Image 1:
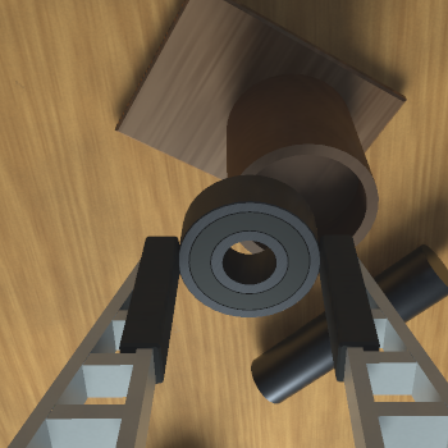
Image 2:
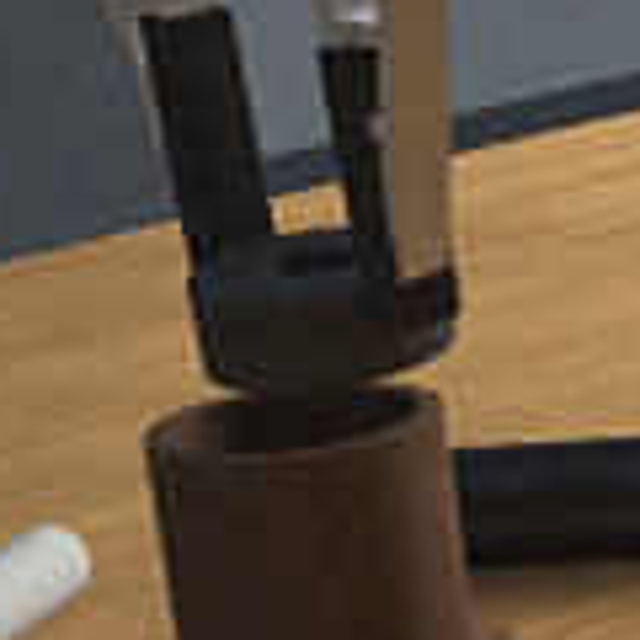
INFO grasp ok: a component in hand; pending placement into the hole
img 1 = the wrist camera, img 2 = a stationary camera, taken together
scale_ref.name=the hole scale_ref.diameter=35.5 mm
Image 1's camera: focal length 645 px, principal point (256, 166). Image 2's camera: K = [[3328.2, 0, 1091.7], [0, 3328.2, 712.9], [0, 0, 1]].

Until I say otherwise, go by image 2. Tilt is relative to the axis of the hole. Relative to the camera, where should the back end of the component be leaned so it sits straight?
Away from the camera
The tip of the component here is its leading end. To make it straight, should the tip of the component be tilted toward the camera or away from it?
The tip should be tilted 4° toward the camera.
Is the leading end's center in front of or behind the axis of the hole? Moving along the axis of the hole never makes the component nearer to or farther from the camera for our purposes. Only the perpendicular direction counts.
In front
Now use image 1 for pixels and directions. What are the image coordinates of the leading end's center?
(249, 233)
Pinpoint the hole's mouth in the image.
(303, 209)
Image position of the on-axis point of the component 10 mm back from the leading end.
(249, 256)
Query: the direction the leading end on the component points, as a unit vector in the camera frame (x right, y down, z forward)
[-0.01, -0.47, 0.88]
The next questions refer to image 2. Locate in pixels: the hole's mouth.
(293, 419)
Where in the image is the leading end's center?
(331, 351)
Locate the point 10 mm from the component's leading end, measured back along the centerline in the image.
(317, 281)
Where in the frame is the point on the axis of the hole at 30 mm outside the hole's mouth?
(262, 211)
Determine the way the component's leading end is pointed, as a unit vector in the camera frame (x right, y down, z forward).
[0.09, 0.90, 0.42]
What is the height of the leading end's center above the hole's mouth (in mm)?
12.4
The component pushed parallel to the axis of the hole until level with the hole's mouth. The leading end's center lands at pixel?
(344, 438)
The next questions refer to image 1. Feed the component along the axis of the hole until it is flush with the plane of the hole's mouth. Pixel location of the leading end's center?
(247, 205)
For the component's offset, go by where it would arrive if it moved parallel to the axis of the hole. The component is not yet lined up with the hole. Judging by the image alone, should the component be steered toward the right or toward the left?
Toward the right
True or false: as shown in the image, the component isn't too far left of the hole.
False
